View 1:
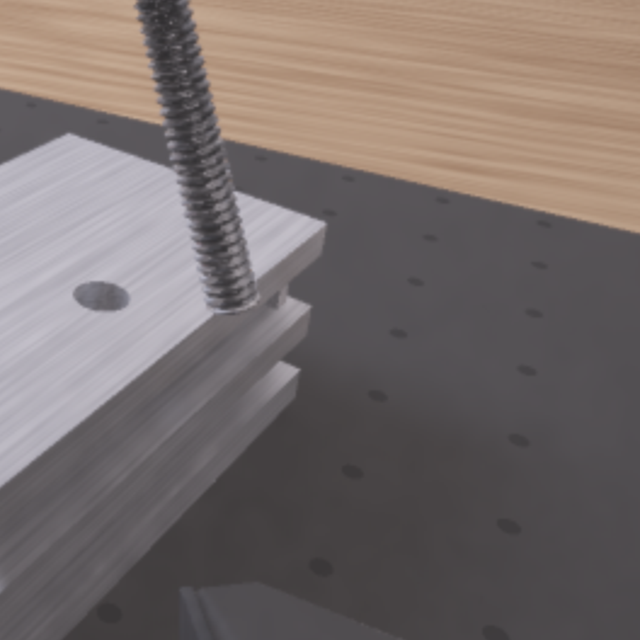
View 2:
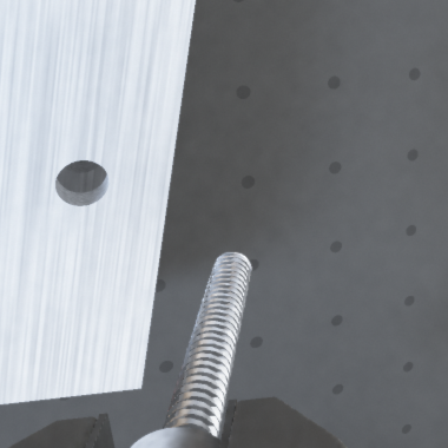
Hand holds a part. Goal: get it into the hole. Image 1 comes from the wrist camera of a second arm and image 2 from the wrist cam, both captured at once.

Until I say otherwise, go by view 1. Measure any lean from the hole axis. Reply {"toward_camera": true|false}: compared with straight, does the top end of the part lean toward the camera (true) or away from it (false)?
{"toward_camera": false}

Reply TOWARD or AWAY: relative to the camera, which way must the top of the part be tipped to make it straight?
TOWARD

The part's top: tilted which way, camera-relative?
Away from the camera.

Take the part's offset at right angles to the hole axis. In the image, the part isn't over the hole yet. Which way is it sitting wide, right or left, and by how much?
Right, 15 mm

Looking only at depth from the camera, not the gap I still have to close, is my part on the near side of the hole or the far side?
It's on the near side.

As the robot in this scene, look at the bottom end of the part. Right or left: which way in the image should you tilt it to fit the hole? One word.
left

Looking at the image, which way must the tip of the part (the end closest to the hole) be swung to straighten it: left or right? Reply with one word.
left

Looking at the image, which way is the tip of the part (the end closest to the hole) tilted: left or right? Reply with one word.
right
